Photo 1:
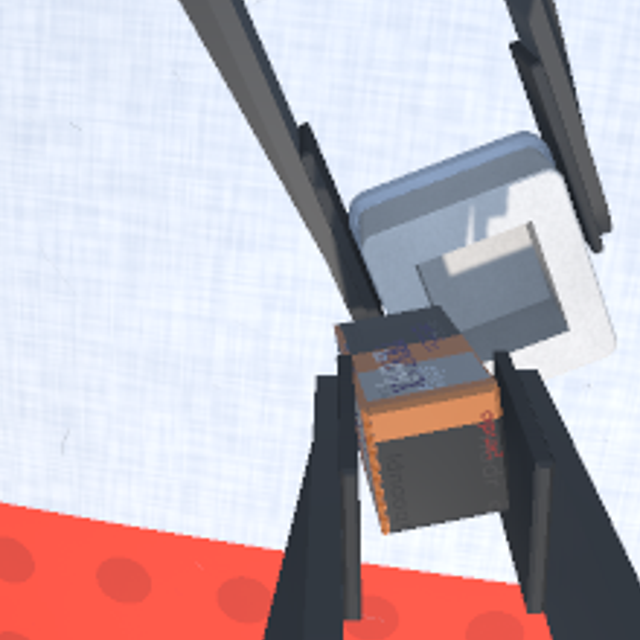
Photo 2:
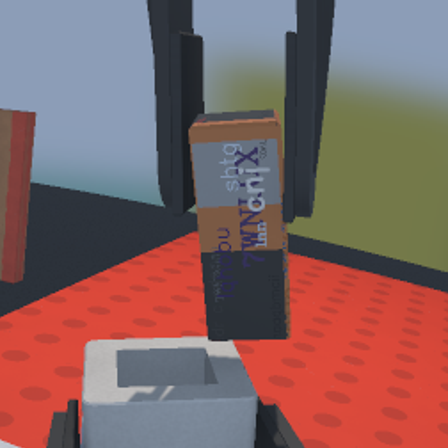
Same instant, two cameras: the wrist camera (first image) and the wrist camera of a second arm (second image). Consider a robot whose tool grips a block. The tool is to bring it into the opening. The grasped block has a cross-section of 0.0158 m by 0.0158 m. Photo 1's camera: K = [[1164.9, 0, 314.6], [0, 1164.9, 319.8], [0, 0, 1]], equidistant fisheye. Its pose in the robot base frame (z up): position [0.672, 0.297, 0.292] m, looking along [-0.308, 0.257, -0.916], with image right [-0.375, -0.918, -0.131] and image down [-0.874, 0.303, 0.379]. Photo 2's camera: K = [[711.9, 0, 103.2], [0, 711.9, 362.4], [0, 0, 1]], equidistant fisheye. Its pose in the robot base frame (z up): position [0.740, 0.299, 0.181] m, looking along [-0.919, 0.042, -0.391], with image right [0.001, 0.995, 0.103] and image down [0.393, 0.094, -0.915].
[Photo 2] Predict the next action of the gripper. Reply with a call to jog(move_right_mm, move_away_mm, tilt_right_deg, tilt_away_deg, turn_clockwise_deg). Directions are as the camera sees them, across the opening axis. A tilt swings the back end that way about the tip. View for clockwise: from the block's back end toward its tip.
jog(-16.9, -3.7, 5, 5, -12)
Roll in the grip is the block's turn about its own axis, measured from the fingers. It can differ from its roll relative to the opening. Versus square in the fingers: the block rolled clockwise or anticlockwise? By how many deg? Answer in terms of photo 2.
anticlockwise, 8°
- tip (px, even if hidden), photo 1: (394, 364)
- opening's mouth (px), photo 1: (493, 298)
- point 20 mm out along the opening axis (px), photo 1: (514, 346)
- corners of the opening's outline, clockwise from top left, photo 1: (414, 265), (531, 220), (570, 330), (456, 373)
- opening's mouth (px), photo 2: (164, 366)
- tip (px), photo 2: (250, 324)
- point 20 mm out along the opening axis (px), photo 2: (163, 268)
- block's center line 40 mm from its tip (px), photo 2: (236, 122)
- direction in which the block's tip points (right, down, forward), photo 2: [0.13, 0.88, 0.45]
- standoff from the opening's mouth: 7.9 mm
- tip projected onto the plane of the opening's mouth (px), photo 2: (248, 360)
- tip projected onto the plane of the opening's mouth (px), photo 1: (391, 345)
